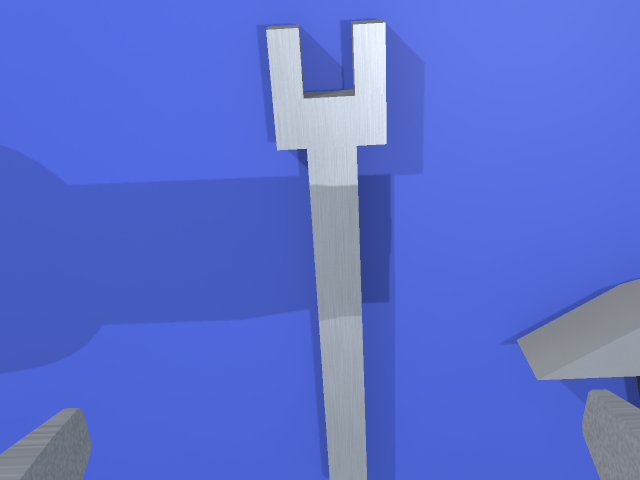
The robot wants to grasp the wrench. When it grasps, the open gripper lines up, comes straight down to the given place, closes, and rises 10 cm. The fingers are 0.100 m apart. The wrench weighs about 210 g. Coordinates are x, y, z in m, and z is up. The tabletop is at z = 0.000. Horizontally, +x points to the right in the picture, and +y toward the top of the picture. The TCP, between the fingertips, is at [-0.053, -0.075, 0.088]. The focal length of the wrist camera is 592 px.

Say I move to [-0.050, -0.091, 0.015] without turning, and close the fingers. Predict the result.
The fingers miss it, and close on air.
